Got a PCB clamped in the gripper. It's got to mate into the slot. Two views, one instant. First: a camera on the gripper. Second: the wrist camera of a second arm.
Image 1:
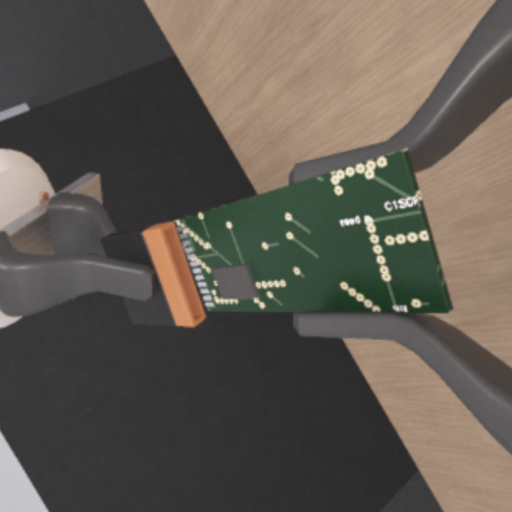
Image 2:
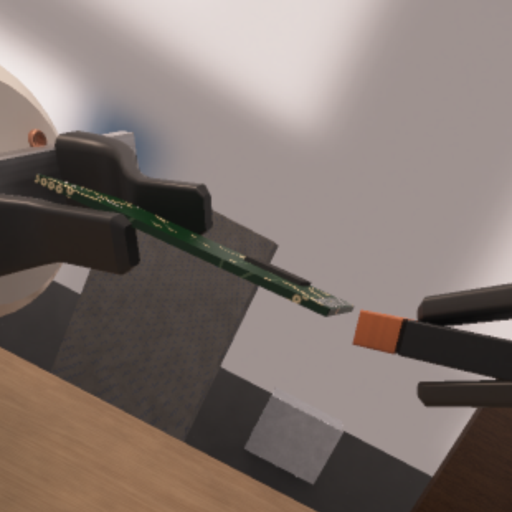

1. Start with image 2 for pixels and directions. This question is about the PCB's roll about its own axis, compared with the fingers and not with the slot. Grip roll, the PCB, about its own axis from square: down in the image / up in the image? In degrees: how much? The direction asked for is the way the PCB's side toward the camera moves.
23 degrees up

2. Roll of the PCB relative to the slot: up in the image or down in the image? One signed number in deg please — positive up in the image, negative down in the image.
-2

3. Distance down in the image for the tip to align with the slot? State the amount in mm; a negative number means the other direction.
1.9

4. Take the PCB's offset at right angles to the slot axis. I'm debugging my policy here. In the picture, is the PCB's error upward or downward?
Upward

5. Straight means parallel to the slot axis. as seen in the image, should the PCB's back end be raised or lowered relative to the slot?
it should be lowered.

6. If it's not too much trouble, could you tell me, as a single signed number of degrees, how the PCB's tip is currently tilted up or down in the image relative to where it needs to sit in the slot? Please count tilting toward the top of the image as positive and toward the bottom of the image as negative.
-12°

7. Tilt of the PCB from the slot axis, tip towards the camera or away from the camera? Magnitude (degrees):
7 degrees away

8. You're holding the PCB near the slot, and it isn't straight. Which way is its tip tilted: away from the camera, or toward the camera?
away

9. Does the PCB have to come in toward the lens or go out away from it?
out

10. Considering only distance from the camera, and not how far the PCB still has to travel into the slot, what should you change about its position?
Move it farther from the camera

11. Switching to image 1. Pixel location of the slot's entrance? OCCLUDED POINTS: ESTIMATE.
(184, 275)

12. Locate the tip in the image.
(192, 266)

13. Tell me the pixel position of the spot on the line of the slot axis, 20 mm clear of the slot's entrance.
(241, 271)

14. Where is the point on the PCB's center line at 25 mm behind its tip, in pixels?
(255, 257)

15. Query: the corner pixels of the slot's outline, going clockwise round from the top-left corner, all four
(164, 231), (172, 226), (202, 315), (195, 321)

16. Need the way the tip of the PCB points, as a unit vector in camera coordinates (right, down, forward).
[-0.47, 0.03, 0.88]

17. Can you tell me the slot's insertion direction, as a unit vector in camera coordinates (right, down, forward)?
[-0.67, 0.02, 0.75]

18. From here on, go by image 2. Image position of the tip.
(342, 310)

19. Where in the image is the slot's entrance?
(375, 328)

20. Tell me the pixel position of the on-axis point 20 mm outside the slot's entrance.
(282, 307)

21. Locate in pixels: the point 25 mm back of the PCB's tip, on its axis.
(231, 259)

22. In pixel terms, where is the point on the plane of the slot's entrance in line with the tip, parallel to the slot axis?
(374, 317)

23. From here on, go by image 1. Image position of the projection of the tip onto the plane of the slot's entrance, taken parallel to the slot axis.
(176, 267)

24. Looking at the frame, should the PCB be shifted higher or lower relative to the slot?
Lower

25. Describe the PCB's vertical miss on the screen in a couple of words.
Too far up
